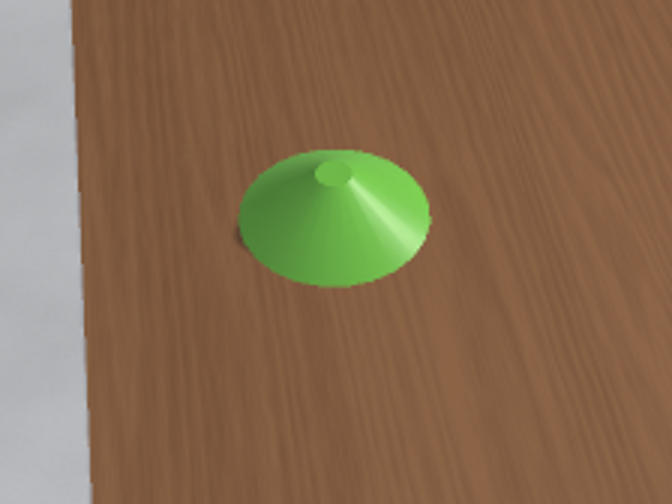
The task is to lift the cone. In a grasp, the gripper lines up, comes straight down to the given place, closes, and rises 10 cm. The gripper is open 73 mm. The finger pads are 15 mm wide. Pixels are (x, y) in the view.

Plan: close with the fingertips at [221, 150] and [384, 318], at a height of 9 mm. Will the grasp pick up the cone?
No.
